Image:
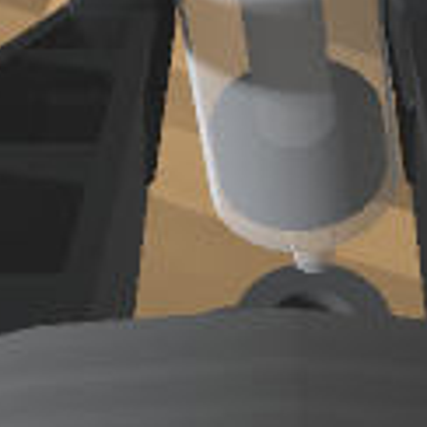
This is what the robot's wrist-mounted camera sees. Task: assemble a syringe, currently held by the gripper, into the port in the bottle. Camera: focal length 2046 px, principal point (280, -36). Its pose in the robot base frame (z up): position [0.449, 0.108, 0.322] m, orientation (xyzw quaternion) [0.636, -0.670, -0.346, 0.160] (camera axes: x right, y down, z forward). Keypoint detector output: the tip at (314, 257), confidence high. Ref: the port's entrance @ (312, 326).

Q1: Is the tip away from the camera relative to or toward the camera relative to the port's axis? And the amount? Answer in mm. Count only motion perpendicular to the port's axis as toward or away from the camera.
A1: away, 2.4 mm
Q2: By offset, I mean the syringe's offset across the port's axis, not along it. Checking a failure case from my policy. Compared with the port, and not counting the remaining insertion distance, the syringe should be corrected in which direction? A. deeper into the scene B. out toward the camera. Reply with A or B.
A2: B
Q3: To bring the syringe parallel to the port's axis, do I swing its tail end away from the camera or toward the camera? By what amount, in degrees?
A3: toward, 1.2°
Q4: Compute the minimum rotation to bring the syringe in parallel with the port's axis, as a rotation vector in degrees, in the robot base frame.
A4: [0, 0, -6]
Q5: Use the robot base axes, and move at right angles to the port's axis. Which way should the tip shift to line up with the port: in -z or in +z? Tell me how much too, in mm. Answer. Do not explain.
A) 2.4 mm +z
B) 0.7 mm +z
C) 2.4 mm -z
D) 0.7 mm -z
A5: A
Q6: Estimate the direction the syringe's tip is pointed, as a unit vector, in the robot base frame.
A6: [-1.00, 0.05, -0.01]
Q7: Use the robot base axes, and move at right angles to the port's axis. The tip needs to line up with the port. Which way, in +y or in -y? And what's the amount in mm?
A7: -y, 0.4 mm
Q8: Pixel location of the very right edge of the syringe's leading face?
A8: (334, 257)
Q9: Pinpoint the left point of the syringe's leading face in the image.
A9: (295, 258)
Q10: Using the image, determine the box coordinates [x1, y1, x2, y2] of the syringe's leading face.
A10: [295, 242, 334, 273]
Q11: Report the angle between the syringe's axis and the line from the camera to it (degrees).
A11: 39.3°
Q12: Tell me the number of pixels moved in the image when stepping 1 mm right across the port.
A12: 10.6
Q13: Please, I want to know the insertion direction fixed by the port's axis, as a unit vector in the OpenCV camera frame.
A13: [0.00, 0.72, 0.70]
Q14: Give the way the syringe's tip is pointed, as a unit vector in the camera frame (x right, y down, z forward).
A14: [0.10, 0.73, 0.67]
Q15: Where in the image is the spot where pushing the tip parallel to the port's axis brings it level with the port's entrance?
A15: (314, 305)
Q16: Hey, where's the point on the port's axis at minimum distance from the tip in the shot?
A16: (313, 279)
